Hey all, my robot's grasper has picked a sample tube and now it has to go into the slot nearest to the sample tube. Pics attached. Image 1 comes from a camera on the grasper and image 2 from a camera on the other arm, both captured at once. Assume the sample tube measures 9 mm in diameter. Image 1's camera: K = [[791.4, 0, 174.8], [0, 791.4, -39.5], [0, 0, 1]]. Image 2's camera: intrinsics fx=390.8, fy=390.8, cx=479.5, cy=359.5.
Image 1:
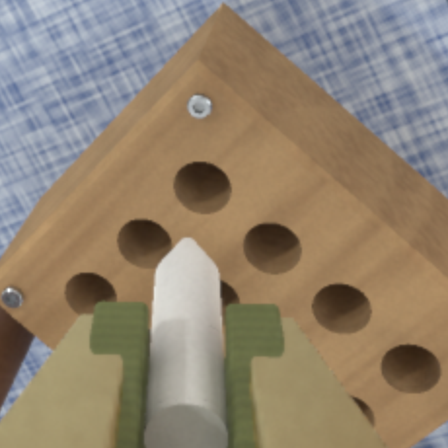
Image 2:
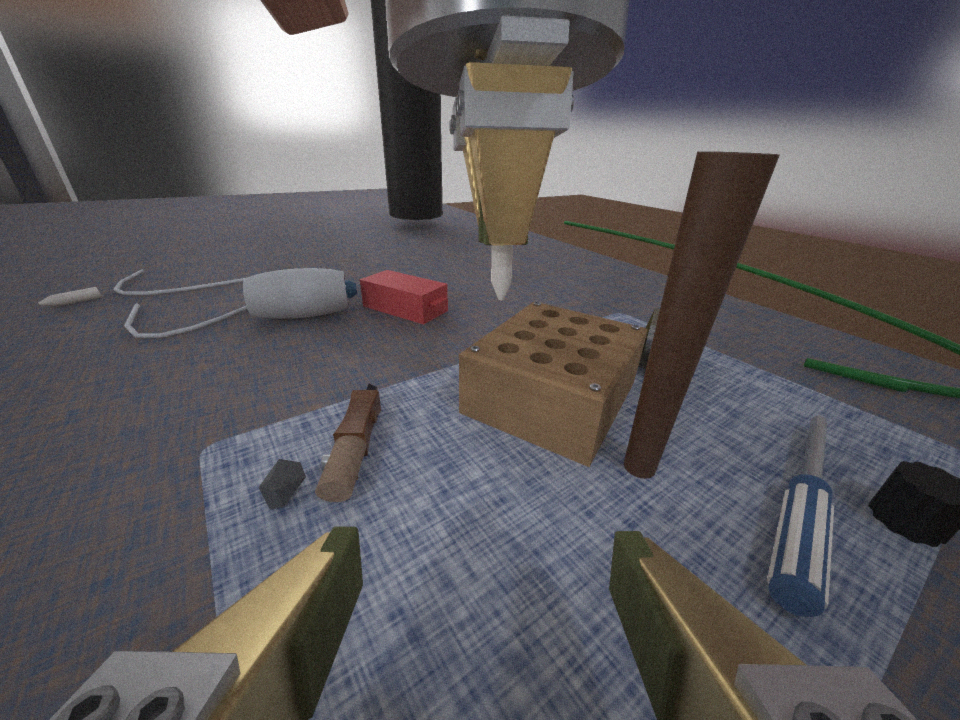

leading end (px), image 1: (187, 243)
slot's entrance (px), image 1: (202, 188)
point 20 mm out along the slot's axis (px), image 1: (182, 254)
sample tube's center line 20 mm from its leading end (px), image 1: (186, 339)
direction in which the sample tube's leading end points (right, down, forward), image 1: [0.02, -0.25, 0.97]
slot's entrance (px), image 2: (508, 348)
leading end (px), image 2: (501, 299)
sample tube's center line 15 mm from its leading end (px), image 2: (501, 265)
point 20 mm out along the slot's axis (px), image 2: (511, 308)
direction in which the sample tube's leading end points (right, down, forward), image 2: [0.00, 0.94, 0.35]
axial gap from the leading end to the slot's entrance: 23.8 mm
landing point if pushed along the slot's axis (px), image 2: (498, 347)
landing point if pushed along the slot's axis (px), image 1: (210, 165)

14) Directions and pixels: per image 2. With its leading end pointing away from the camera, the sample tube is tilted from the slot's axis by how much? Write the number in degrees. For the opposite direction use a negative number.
-10

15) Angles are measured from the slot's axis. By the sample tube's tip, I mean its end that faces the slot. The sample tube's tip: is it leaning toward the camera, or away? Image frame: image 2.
toward

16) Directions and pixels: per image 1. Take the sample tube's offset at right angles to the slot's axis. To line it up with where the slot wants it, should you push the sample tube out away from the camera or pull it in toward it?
Push out

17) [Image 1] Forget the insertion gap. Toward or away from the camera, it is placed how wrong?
Too much toward the camera

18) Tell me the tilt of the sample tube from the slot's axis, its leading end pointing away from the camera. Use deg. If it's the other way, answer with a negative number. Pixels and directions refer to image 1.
2

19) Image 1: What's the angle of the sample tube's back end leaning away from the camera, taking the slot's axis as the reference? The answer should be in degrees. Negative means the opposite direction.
-2
